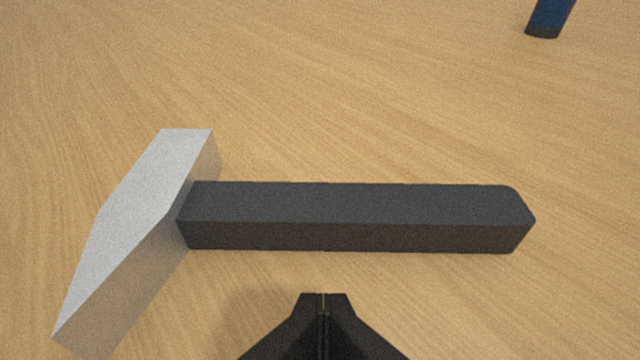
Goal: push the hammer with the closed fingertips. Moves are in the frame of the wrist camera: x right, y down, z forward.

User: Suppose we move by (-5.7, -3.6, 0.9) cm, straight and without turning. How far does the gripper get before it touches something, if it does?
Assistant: All the way
